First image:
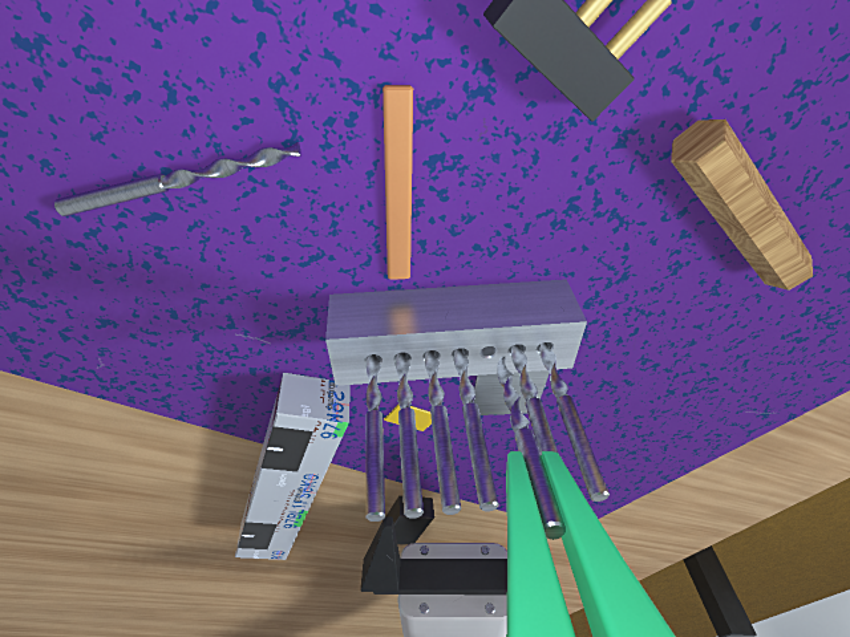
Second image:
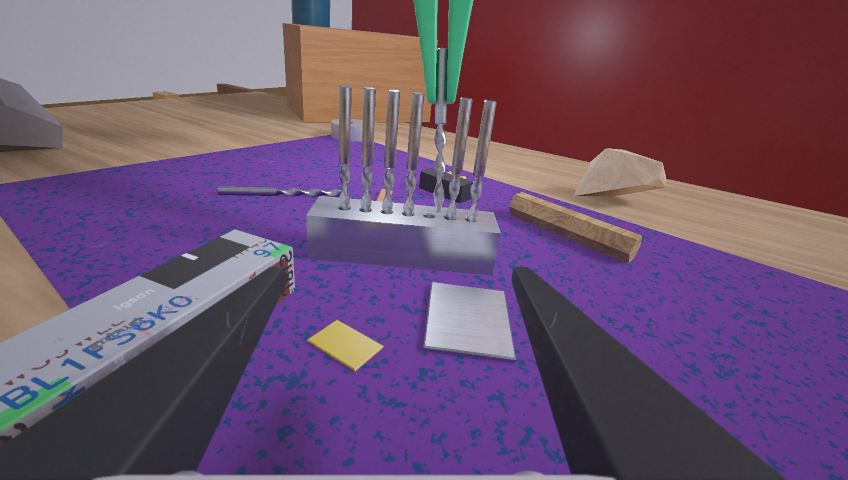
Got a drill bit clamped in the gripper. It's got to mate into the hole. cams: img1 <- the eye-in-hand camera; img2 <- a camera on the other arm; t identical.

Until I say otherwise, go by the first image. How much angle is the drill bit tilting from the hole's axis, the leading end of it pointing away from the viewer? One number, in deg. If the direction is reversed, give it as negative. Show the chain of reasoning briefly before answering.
If it were straight, the drill bit would be seen about 51° from end-on
It's seen about 31° from end-on
Its rear end leans 51 - 31 = 20° toward the viewer, so its leading end points away from the viewer
So: 20

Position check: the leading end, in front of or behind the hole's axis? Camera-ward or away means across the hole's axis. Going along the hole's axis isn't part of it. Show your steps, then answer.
The first image: leading end at x=501, y=362, hole at x=488, y=352
The second image: leading end at x=438, y=212, hole at x=429, y=215
Let g be the gap along the axis, d the offset away from the first image's camera, and s the offset to the right in the first image
s ≈ 3.5 mm
In the first image it looks 4.4 mm out along the axis: 0.76 g + 0.65 d - 0.01 s = 4.4
In the second image it looks 2.1 mm out along the axis: 0.92 g - 0.38 d + 0.12 s = 2.1
Solving: g = 3.1 mm, d = 3.2 mm
So: Behind
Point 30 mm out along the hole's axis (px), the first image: x=506, y=424
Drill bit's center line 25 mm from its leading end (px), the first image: x=513, y=402
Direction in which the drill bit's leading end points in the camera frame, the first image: [0.00, -0.38, 0.92]
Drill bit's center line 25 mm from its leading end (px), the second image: x=439, y=158
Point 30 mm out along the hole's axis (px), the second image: x=436, y=154
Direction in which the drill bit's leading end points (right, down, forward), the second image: [-0.02, 0.99, 0.12]
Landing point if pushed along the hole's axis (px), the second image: x=437, y=218
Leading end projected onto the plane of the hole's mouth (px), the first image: x=499, y=355

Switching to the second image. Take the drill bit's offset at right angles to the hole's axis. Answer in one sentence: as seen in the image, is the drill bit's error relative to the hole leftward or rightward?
Its error is rightward.

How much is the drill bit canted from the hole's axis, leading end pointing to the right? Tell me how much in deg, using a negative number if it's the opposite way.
5

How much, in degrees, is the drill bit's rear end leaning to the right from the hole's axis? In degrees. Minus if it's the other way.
-5
